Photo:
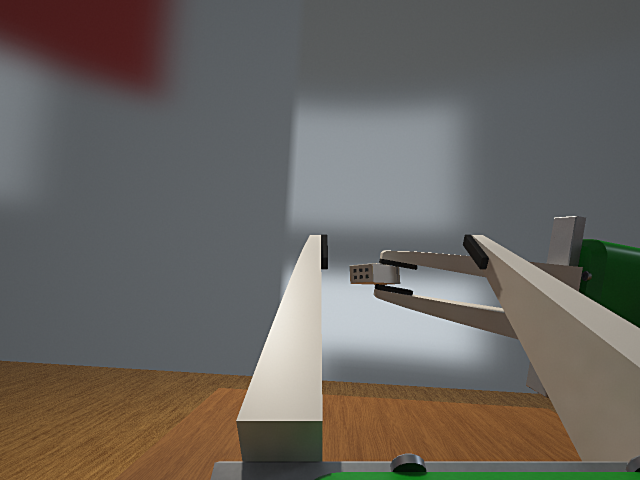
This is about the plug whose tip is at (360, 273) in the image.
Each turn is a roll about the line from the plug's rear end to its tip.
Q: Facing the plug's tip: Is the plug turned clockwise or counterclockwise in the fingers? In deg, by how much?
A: counterclockwise, 15°
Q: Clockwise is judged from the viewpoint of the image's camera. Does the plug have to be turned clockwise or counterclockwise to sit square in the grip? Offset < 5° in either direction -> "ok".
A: clockwise
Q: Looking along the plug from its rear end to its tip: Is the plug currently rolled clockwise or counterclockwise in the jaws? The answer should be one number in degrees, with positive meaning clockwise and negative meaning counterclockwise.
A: 15
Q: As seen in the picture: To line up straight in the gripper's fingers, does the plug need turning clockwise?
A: yes
